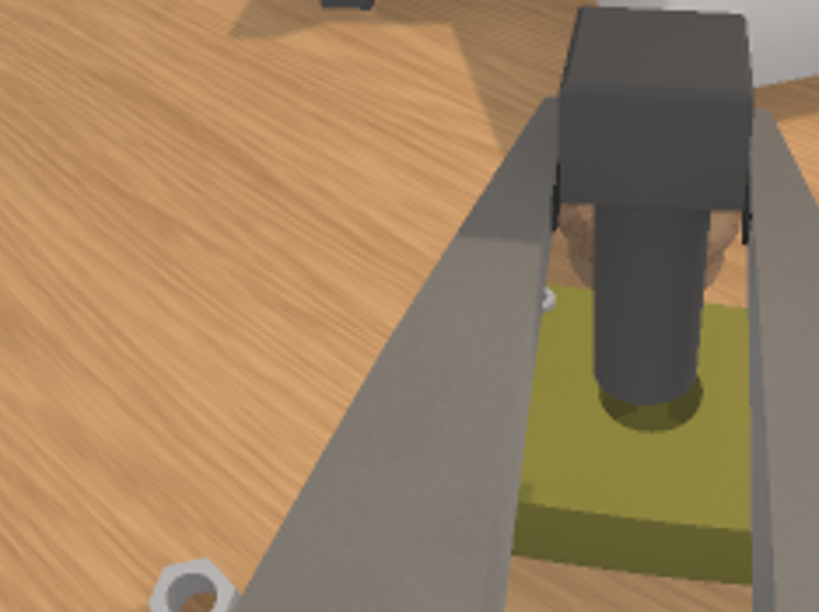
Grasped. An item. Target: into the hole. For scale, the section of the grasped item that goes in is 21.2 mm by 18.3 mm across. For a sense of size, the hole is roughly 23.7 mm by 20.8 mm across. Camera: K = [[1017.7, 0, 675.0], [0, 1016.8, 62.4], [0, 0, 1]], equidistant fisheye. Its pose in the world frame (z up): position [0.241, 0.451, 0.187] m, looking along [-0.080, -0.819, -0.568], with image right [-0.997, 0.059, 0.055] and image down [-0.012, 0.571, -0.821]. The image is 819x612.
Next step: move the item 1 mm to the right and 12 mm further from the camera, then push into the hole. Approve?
Not yet. Swing the item's upper end 7 deg nearer to the camera, pivoting on its tip. Roll it 5 deg clockwise, as seen from its upper end. Then make that move, and push it straight in.
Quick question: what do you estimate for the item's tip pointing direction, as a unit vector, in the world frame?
[0.00, 0.11, -0.99]
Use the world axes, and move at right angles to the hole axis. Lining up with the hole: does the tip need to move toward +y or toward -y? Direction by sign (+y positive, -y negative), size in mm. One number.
-12
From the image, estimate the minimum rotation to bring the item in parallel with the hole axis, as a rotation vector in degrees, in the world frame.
[-7, 0, 0]
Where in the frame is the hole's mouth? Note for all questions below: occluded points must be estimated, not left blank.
(650, 390)
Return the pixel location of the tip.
(644, 367)
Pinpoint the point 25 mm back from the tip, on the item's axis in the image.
(649, 257)
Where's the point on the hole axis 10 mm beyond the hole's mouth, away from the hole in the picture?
(652, 359)
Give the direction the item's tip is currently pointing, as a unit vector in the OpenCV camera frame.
[-0.05, 0.88, 0.47]
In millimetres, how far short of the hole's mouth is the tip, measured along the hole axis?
23 mm
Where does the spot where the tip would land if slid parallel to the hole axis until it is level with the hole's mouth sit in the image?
(640, 439)
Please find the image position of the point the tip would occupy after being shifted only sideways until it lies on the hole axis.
(655, 316)
